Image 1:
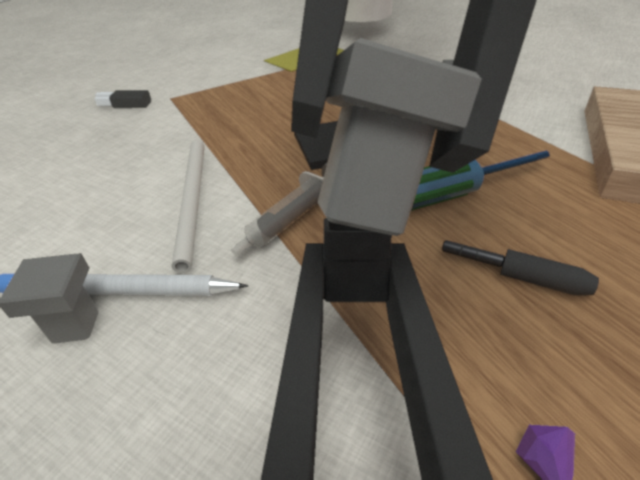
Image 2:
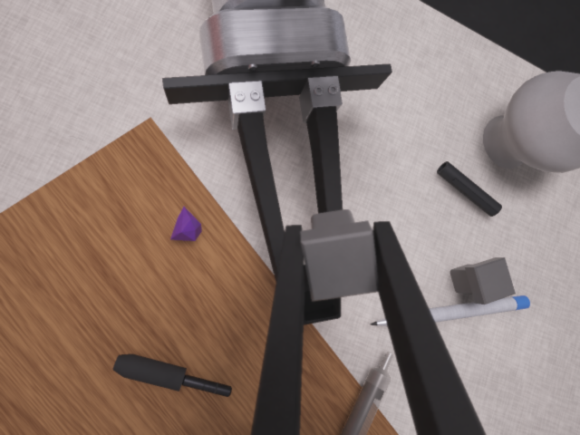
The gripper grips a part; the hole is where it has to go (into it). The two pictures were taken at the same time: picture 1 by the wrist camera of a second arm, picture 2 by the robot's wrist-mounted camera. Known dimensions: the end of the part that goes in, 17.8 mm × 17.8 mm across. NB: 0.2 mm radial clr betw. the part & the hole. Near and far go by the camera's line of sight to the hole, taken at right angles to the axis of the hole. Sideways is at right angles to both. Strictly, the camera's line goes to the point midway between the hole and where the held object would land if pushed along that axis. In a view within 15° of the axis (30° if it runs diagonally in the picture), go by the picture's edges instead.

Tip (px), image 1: [357, 220]
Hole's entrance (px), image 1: [355, 224]
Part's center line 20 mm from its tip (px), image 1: [381, 133]
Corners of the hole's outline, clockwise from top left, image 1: [328, 218], [378, 218], [386, 230], [329, 230]
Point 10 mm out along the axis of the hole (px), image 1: [356, 195]
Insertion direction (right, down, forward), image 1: [0.00, 0.97, 0.25]
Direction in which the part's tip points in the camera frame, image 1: [-0.24, 0.94, 0.25]
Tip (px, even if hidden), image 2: [333, 229]
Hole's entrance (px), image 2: [320, 304]
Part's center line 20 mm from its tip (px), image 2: [337, 250]
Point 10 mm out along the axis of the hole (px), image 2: [326, 315]
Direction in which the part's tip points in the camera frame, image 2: [0.02, -0.37, 0.93]
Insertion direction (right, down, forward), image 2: [-0.22, -0.36, 0.91]
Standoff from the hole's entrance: 11.0 mm
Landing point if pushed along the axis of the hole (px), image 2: [325, 220]
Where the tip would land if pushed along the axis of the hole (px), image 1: [356, 266]

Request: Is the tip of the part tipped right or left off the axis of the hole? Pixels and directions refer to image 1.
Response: Left

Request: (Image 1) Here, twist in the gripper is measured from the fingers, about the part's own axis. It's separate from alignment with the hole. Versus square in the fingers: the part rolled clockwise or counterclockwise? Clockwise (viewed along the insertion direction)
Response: Counterclockwise

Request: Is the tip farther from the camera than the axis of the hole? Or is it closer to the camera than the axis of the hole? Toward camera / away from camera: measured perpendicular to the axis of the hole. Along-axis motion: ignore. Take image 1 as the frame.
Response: Closer

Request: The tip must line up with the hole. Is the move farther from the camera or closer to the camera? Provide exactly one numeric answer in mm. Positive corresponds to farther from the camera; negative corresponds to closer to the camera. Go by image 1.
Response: 45.5

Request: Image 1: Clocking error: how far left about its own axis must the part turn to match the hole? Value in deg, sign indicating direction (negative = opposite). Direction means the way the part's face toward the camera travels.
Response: 7.1

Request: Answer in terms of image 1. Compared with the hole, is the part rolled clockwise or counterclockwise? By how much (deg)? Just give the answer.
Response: 7.1° counterclockwise
